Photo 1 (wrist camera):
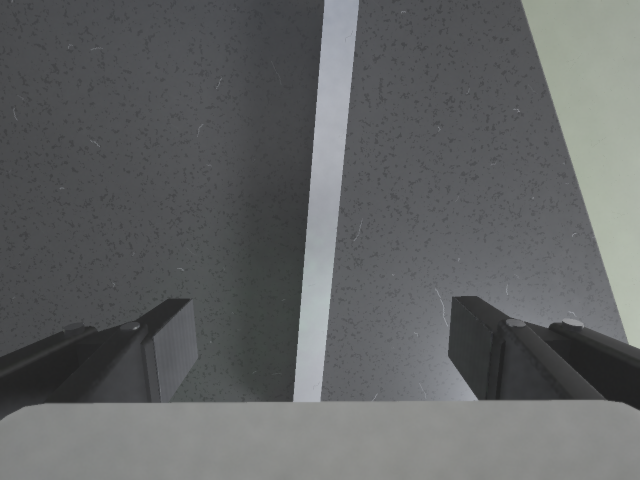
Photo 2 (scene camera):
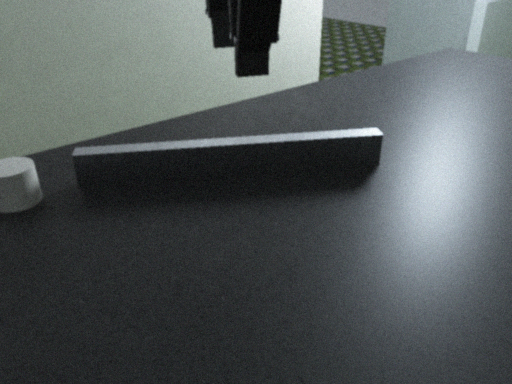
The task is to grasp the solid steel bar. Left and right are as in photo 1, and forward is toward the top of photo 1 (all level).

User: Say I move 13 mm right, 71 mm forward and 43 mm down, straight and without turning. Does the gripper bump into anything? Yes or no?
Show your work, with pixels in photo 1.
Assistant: Path of the gripper's tip: [322, 327] to [352, 135]
Height above the table: 102 mm to 58 mm
Nothing is in the way.
Answer: No

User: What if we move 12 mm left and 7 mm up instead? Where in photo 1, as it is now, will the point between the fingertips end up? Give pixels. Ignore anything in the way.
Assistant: [287, 337]

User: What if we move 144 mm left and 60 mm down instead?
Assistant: [53, 276]

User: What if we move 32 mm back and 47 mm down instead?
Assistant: [322, 342]

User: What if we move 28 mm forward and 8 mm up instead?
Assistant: [321, 257]
